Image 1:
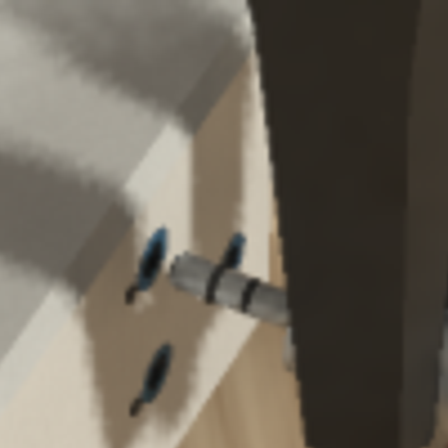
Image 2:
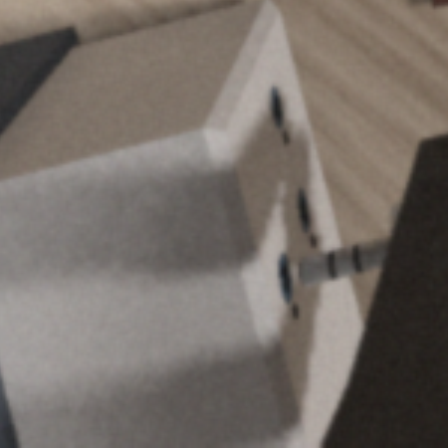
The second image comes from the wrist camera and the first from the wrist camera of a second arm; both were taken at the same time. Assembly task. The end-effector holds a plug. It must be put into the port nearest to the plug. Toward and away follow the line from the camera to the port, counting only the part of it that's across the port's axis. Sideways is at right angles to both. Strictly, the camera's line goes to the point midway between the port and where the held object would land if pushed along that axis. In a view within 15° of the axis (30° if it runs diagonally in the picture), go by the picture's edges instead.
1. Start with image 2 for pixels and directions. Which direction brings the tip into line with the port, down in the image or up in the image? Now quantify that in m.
0.0001 m down

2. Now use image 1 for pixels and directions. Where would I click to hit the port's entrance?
[152, 259]

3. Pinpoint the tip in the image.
[174, 267]

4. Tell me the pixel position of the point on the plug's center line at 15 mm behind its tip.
[317, 321]

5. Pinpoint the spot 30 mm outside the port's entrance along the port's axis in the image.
[441, 370]

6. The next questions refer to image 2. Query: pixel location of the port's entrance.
[285, 278]

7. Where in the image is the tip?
[301, 273]

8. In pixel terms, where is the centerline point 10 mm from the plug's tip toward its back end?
[371, 255]

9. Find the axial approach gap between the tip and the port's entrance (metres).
0.0023

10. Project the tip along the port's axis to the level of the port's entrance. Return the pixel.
[285, 277]

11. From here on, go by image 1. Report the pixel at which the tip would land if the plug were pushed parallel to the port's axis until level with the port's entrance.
[153, 259]

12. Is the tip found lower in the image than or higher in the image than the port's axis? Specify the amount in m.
0.0000 m

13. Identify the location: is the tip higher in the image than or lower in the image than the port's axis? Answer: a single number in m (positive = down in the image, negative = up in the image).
0.0000
